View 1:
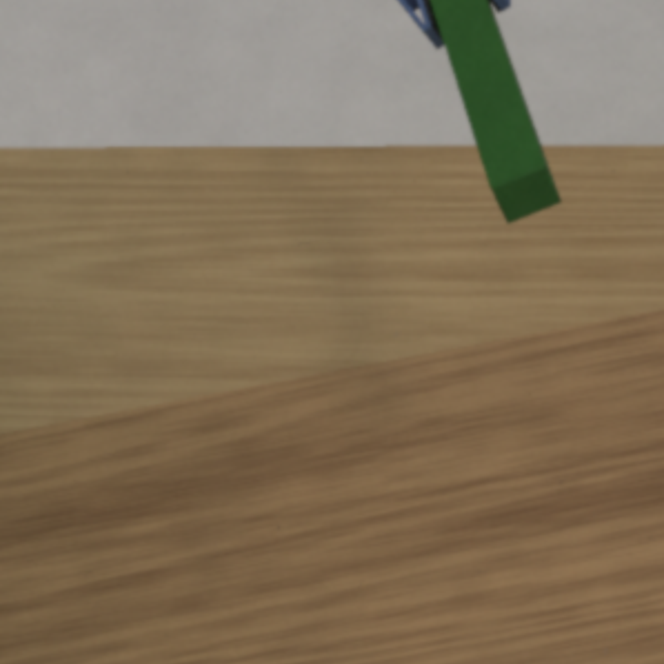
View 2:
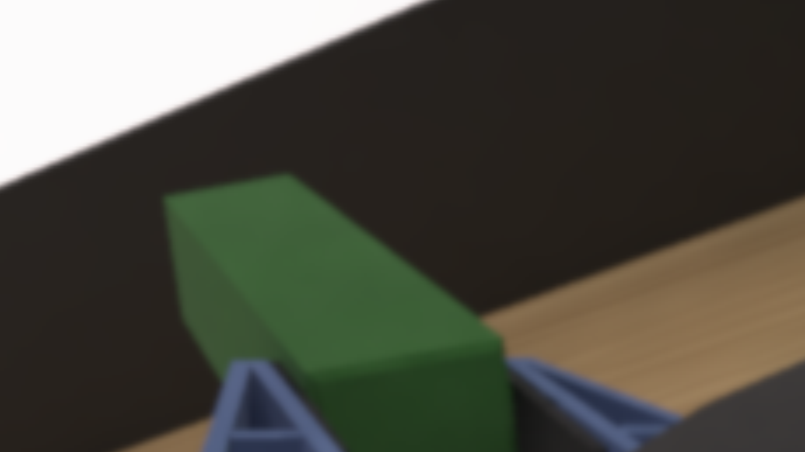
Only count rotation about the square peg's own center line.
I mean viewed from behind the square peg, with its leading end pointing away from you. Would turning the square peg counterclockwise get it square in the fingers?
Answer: No

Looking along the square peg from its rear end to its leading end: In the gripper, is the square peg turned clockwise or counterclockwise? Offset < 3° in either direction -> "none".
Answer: Counterclockwise

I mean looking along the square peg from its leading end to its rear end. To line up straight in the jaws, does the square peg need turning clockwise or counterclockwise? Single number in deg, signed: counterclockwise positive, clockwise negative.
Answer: 10
